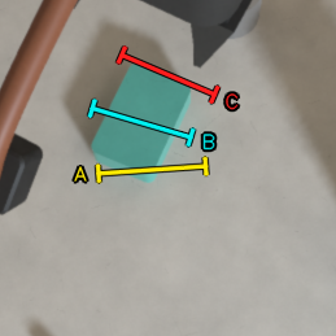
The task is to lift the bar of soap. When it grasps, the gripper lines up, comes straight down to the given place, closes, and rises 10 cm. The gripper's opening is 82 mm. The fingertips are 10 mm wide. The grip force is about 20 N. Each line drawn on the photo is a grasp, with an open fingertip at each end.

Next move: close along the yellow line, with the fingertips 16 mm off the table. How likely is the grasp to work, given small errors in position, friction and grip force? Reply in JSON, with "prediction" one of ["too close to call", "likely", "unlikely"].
{"prediction": "unlikely"}
